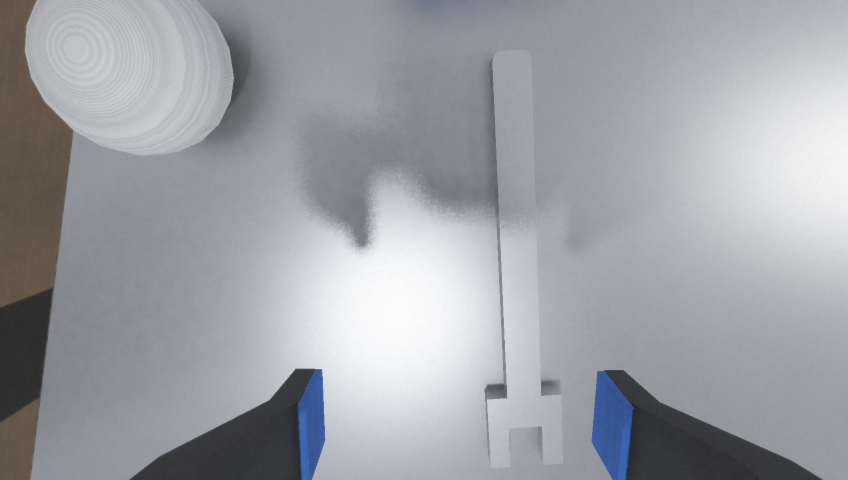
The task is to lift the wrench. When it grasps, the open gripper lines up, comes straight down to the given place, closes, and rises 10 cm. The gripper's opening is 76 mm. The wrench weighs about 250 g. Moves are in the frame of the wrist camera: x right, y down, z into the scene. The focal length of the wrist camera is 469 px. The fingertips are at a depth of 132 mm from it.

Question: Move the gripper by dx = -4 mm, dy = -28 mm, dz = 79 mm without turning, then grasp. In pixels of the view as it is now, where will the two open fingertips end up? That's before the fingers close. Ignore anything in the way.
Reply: (352, 280) and (521, 281)

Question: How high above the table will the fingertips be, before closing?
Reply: 6 mm

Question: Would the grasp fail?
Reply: Yes.

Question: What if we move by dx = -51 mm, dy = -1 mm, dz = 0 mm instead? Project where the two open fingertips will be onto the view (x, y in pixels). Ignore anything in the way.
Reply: (144, 402) and (413, 404)

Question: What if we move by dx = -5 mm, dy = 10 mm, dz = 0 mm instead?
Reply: (305, 440) and (574, 442)

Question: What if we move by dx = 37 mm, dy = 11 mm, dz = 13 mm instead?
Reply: (453, 426) and (698, 427)
